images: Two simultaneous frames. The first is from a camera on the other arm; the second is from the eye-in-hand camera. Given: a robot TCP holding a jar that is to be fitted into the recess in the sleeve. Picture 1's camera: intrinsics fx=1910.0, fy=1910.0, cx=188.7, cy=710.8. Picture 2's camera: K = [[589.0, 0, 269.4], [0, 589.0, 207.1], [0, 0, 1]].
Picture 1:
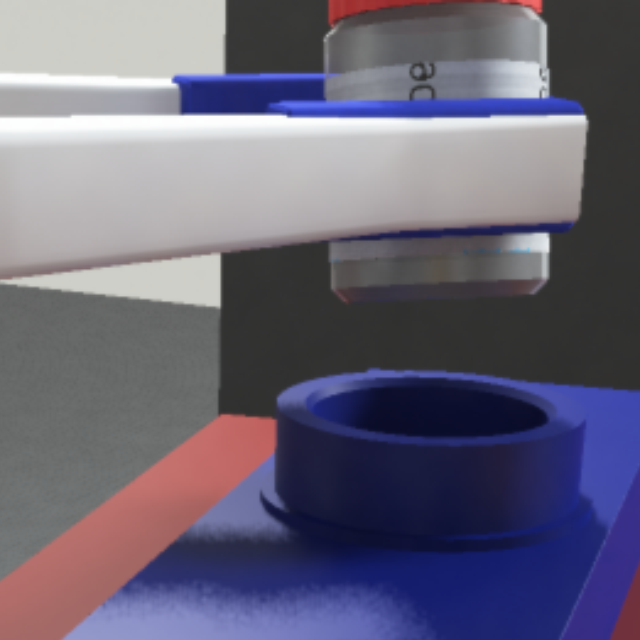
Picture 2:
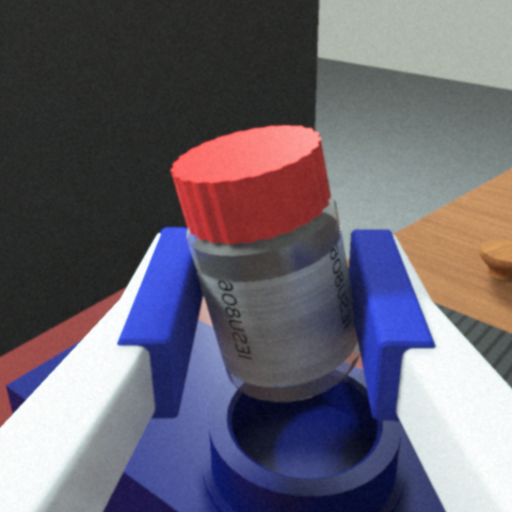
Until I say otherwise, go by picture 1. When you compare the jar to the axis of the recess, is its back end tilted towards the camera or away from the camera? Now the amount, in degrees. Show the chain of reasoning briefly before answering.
If it were straight, the jar would be seen about 79° from end-on
It's seen about 90° from end-on
Its back end leans 90 - 79 = 11° away from the camera, so its leading end points towards the camera
=> 11 degrees away
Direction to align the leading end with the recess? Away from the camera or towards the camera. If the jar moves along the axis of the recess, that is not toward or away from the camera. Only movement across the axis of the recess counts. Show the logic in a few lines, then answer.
Picture 1: leading end at x=439, y=298, recess at x=430, y=405
Picture 2: leading end at x=294, y=358, recess at x=304, y=414
Let g be the gap along the axis, d the offset away from picture 1's camera, and s the offset to the right in picture 1
s ≈ 0.3 mm
In picture 1 it looks 15.0 mm out along the axis: 0.97 g + 0.24 d = 15.0
In picture 2 it looks -2.6 mm across the axis (right is positive): -0.93 d + 0.36 s = -2.6
Solving: g = 14.7 mm, d = 2.9 mm
=> towards
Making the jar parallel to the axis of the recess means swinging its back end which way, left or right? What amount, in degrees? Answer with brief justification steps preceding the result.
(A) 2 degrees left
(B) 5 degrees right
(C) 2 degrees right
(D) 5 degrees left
Leading end at x=439, y=298
30 mm back along its center line: x=435, y=77
If it were straight, that would be at x=452, y=76
The difference has a component of 17.6 px left
At about 7.33 px/mm, that's 17.6 / 7.33 = 2.4 mm
Its back end leans asin(2.4 / 30) = 5° that way, so its leading end points right
=> B
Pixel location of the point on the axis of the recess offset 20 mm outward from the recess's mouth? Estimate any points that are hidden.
x=438, y=264
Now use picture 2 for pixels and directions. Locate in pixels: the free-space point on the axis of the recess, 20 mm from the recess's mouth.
x=306, y=344
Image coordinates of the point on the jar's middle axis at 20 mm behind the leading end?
x=276, y=283
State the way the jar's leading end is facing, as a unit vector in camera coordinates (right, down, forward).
[0.20, 0.90, 0.40]
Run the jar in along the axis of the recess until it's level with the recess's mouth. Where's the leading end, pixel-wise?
x=293, y=409
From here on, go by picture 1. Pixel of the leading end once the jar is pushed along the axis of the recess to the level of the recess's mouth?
x=432, y=400
